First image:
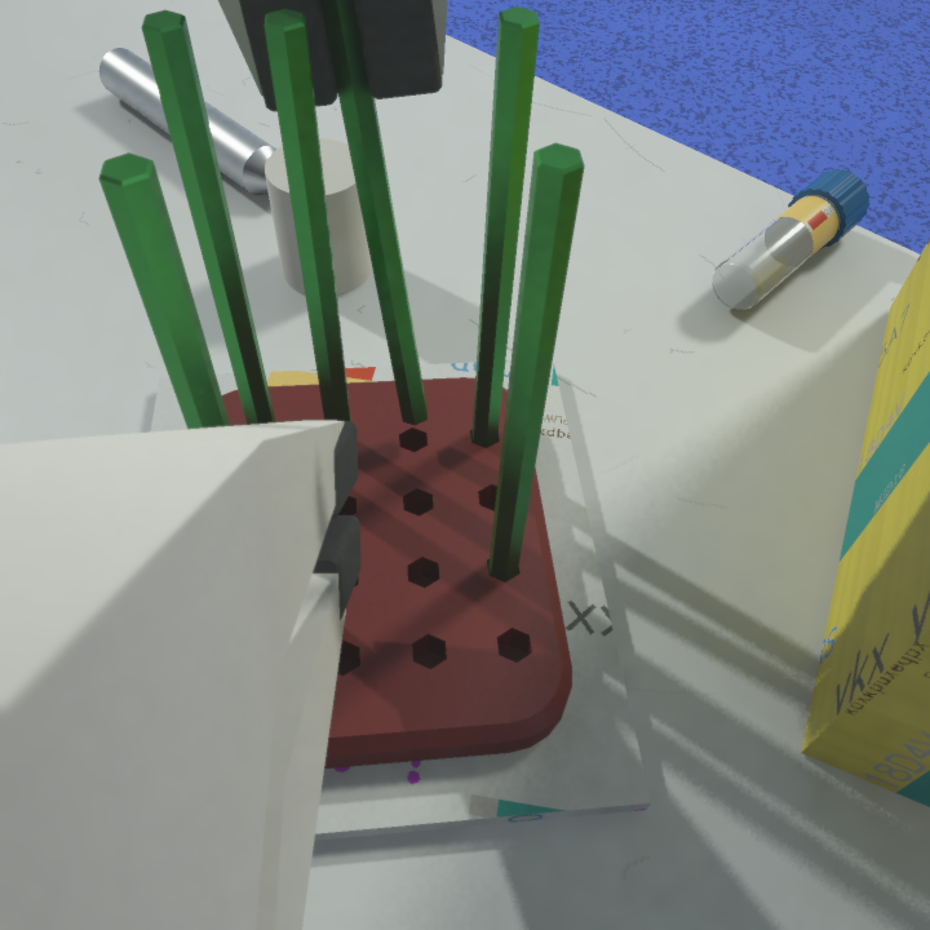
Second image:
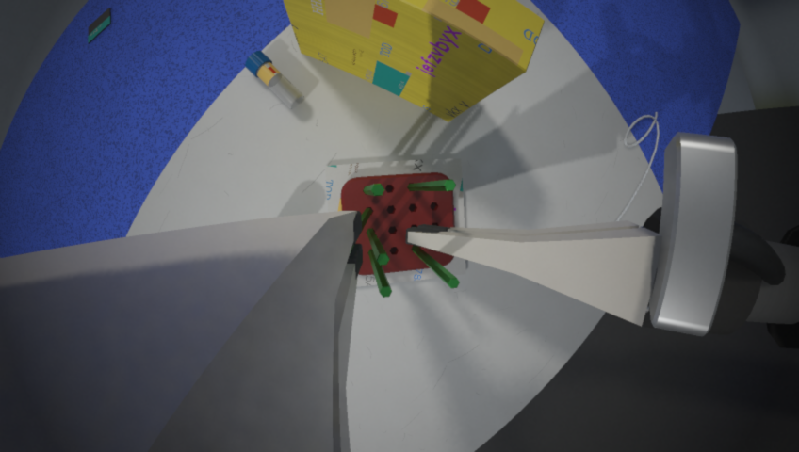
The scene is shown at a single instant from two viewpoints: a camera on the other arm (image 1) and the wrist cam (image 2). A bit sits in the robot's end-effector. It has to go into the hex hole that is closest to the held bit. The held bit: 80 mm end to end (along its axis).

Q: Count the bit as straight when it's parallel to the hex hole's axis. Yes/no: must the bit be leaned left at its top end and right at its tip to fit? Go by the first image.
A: no
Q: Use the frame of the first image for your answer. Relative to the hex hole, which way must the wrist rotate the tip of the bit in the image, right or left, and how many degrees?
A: Left, 7.2 degrees
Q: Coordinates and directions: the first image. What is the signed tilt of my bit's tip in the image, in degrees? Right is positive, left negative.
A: 7.2°
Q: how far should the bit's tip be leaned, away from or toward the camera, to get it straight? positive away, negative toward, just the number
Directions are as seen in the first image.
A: +10.4°
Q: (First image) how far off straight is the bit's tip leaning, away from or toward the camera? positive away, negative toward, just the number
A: -10.4°
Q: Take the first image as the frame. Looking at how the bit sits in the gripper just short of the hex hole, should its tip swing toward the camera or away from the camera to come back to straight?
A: Its tip should swing 10.4° away from the camera.
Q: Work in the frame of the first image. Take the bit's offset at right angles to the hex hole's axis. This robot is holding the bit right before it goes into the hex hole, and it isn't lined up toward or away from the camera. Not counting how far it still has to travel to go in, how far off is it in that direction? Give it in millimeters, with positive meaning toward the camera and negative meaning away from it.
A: -0.6 mm
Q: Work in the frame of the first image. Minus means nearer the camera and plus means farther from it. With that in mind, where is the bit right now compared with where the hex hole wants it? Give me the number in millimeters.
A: +0.6 mm
